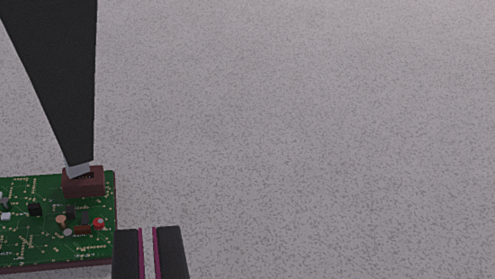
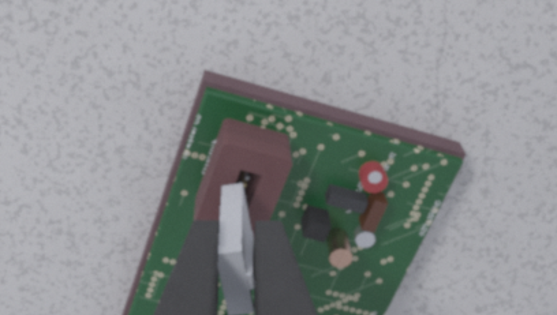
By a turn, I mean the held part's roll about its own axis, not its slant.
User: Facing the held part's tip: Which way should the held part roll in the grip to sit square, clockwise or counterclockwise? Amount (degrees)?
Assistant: 10° counterclockwise

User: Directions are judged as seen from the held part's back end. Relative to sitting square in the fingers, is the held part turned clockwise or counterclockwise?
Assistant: counterclockwise

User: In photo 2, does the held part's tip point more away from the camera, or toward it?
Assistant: away

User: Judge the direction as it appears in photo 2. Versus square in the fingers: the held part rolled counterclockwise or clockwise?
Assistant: counterclockwise

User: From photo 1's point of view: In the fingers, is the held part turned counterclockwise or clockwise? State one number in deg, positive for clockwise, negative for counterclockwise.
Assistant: -10
